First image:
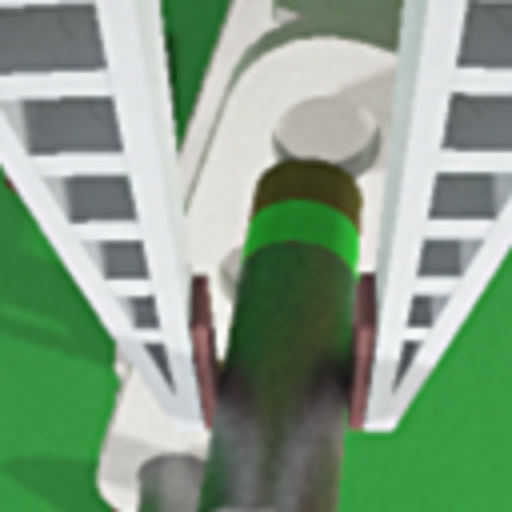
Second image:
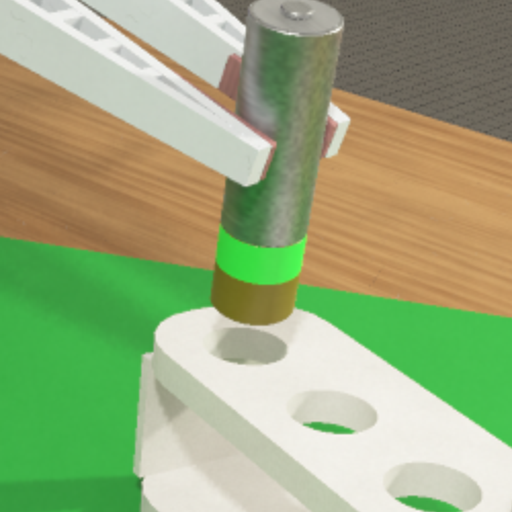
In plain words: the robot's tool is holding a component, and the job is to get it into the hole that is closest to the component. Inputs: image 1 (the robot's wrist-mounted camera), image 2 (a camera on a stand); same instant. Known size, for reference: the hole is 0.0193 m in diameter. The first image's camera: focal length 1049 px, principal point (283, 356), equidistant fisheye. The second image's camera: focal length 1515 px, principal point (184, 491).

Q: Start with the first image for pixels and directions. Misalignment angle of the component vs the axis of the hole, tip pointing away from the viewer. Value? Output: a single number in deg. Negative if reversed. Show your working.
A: If it were straight, the component would be seen about 36° from end-on
It's seen about 43° from end-on
Its rear end leans 43 - 36 = 7° away from the viewer, so its tip points toward the viewer
So: -7

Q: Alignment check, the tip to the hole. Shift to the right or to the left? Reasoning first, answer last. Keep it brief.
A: Tip at (308, 197), hole at (326, 143)
Gap along the axis ≈ 12.3 mm
Pushed straight in, it lands at (306, 155)
Its miss has a component of 19.8 px to the left
Scale that way ≈ 5.74 px/mm
Offset = 19.8 / 5.74 = 3.4 mm
So: right

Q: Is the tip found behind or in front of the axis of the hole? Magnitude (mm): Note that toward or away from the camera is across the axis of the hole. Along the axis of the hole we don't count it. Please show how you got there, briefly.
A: The first image: tip at (308, 197), hole at (326, 143)
The second image: tip at (252, 303), hole at (245, 345)
Let g be the gap along the axis, d the offset away from the first image's camera, and s the offset to the right in the first image
s ≈ -3.5 mm
In the first image it looks 8.9 mm out along the axis: 0.55 g + 0.83 d + 0.01 s = 8.9
In the second image it looks 9.3 mm out along the axis: 0.9 g - 0.22 d + 0.37 s = 9.3
Solving: g = 12.4 mm, d = 2.6 mm
So: behind, 2.6 mm

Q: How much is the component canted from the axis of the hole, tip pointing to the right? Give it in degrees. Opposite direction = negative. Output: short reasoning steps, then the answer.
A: Tip at (308, 197)
50 mm back along its center line: (275, 449)
If it were straight, that would be at (316, 425)
The difference has a component of 43.2 px to the left
At about 7.5 px/mm, that's 43.2 / 7.5 = 5.8 mm
Its rear end leans asin(5.8 / 50) = 7° that way, so its tip points to the right
So: +7
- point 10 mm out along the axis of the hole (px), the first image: (328, 176)
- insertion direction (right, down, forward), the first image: [0.00, -0.71, 0.71]
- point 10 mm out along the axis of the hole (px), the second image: (250, 304)
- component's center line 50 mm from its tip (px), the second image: (285, 87)
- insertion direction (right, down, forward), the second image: [-0.09, 0.85, 0.52]
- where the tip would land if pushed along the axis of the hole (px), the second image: (245, 354)

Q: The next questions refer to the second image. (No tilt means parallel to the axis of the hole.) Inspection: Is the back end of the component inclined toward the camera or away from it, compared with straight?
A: The back end is inclined 9° toward the camera.

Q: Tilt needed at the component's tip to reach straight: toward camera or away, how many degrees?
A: Toward, 9°

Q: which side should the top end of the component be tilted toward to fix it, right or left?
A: left

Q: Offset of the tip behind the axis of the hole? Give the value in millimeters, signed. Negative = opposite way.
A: -4.3

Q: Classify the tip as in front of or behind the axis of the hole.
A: in front
